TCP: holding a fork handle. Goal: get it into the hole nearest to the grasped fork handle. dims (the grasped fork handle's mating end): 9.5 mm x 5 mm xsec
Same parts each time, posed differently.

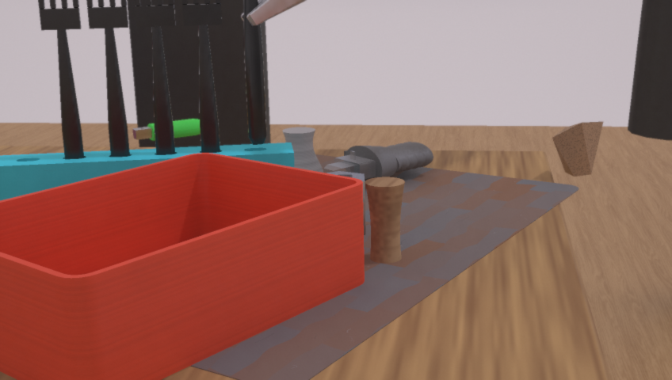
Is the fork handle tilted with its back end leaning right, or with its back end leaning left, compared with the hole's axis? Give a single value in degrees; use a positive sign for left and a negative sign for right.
0

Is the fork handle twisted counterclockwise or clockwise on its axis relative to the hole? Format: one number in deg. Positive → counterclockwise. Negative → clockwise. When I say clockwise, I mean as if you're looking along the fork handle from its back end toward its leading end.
16

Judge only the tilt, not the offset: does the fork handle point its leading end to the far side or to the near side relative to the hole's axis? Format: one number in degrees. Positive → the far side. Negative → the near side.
-4

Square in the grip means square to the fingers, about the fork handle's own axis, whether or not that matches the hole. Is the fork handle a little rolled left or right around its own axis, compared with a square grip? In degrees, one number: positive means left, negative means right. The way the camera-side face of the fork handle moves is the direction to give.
0
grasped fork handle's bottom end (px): (258, 144)

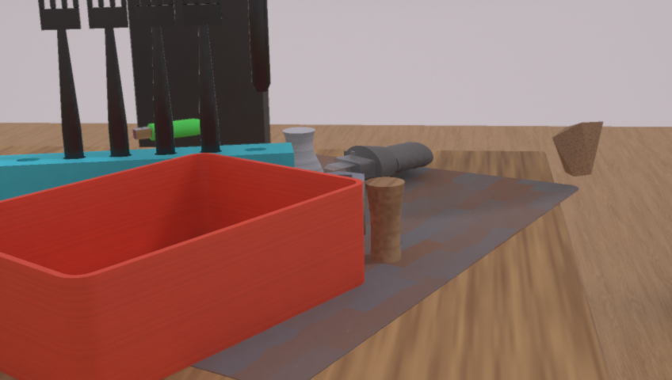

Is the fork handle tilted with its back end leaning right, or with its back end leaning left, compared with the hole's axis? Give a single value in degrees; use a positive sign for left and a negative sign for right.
0

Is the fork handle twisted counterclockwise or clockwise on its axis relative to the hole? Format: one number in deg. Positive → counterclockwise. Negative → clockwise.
0

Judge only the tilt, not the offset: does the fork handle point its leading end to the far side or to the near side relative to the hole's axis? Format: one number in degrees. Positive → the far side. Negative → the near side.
0
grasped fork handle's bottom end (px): (261, 91)

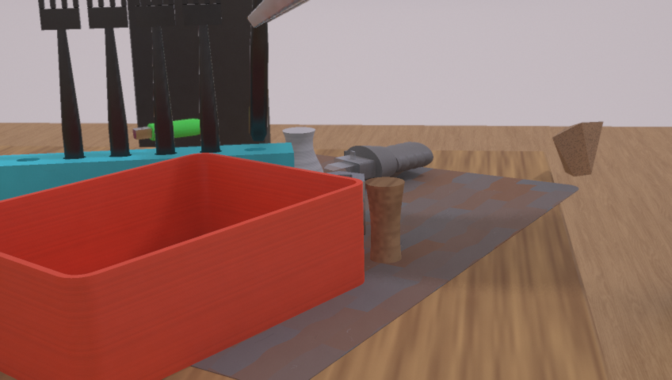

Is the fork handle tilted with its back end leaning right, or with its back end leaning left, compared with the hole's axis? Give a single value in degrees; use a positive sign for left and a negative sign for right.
-3

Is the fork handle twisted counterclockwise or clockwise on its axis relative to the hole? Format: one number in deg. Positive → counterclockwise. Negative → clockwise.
-1

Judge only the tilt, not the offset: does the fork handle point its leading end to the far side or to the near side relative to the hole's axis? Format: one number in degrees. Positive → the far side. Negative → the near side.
5

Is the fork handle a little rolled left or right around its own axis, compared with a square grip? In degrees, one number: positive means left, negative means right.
-18
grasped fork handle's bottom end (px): (258, 140)

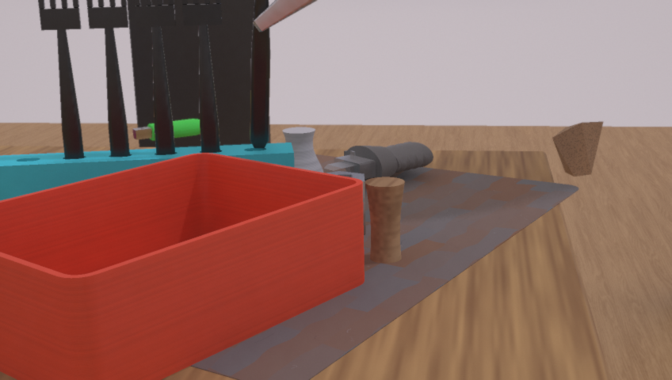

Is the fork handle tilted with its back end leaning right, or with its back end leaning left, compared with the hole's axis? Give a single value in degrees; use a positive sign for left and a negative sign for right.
-3

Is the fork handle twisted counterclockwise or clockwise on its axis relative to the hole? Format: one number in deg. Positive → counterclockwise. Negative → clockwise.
0

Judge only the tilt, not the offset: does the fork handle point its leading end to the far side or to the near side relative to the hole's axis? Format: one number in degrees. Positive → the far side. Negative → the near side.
8

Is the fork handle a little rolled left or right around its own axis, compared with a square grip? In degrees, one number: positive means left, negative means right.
-1
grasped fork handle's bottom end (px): (259, 147)

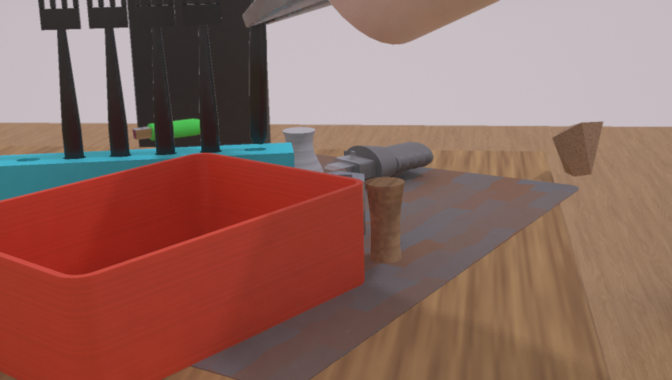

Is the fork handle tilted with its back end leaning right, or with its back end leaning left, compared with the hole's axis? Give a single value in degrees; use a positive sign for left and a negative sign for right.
-3

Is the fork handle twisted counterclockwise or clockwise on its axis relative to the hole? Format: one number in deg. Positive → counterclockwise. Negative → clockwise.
-32

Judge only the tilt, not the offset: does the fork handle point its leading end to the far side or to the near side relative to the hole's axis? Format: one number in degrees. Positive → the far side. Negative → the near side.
1

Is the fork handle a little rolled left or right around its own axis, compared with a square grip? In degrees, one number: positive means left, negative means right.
-14
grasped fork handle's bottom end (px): (258, 143)

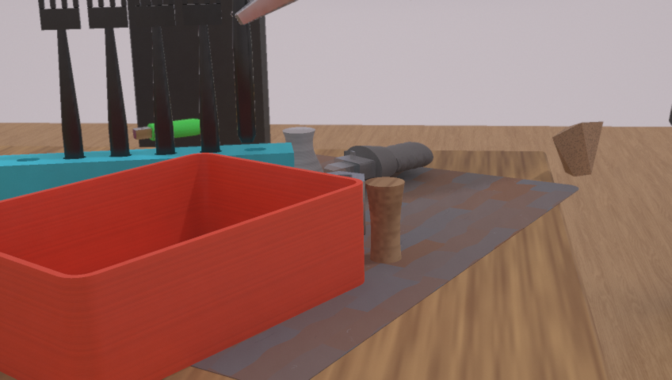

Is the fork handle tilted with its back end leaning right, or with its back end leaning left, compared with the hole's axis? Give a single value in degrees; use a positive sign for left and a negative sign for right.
0

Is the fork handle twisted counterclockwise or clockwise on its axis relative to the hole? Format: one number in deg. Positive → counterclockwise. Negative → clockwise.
1

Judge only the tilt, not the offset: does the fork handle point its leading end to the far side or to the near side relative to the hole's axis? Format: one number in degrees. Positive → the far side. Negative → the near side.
0

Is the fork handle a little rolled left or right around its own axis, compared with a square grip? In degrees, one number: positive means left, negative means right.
9
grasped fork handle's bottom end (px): (247, 142)

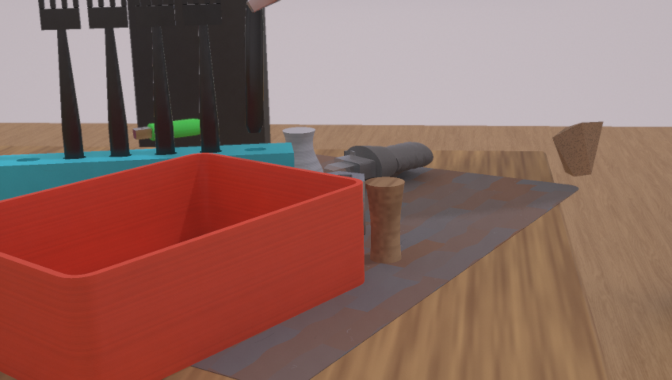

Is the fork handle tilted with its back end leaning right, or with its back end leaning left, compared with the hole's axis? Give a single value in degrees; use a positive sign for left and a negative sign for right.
-3

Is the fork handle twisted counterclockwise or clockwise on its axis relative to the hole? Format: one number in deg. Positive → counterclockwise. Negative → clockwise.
11

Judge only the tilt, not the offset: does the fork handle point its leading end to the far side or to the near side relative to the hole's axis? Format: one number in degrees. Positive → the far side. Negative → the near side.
-3
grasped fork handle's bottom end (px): (254, 132)

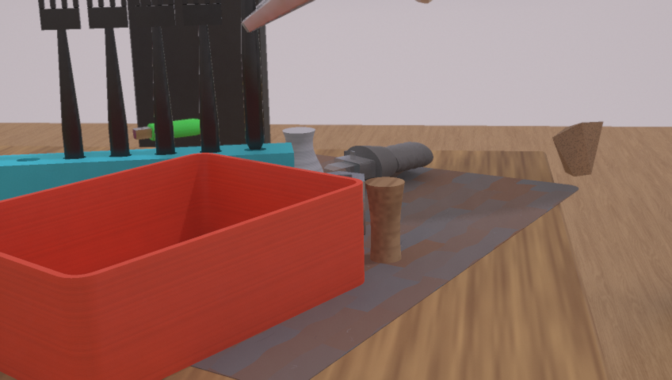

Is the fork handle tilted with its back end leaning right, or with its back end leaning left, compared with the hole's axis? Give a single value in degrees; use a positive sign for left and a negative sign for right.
0

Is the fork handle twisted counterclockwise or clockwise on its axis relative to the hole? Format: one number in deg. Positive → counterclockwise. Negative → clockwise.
0

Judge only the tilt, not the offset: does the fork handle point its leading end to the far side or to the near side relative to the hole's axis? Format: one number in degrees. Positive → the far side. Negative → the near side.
0

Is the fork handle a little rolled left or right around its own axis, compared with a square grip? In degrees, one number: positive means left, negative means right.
0
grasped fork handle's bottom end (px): (255, 149)
